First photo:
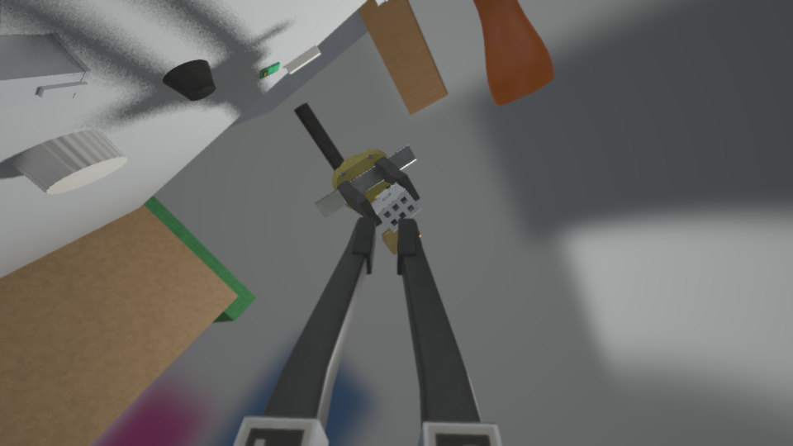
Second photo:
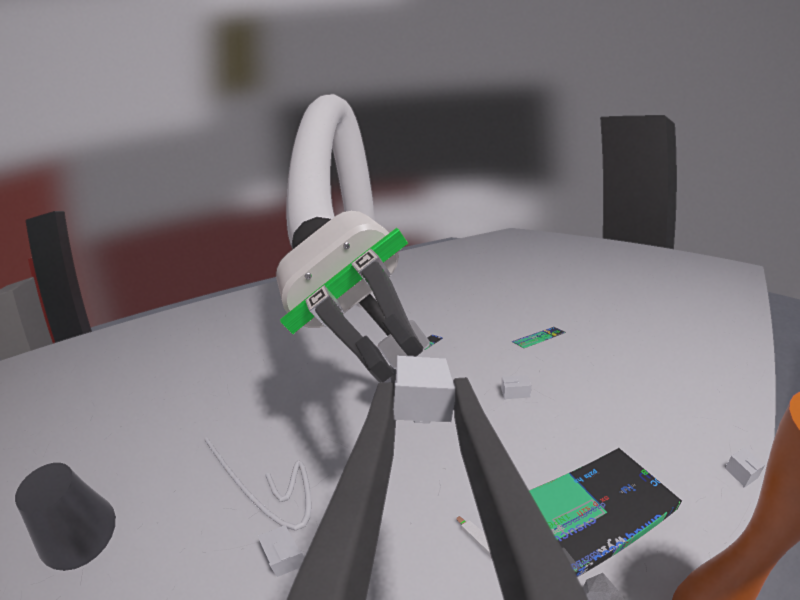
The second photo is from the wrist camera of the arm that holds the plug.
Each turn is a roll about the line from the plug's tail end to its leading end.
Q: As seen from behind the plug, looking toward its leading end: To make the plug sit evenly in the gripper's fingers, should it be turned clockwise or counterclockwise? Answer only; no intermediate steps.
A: Counterclockwise

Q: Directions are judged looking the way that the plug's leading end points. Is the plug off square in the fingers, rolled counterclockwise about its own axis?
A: No
